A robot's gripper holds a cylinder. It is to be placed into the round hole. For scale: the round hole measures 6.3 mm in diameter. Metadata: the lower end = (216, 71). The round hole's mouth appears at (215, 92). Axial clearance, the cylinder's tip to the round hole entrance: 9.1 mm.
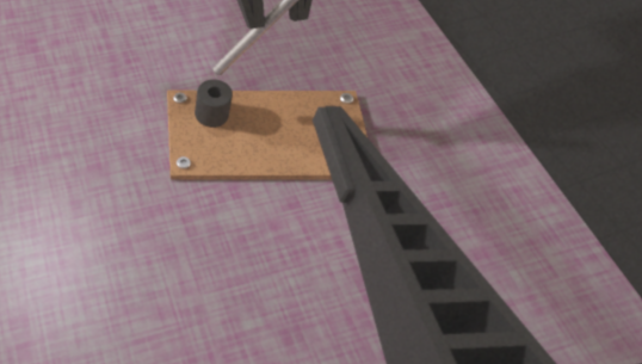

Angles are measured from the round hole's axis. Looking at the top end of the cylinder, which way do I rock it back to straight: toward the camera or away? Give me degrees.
Toward the camera, 14°
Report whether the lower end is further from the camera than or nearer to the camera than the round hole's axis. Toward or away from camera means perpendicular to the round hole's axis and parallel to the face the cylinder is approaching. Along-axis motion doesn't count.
Further
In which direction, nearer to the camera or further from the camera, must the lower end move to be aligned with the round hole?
Nearer
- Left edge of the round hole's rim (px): (207, 91)
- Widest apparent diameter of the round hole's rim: 15 px
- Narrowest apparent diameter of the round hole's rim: 11 px
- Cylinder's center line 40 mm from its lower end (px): (283, 6)
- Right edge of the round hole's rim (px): (222, 93)
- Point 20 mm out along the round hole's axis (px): (219, 60)
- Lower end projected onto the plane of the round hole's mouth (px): (214, 85)
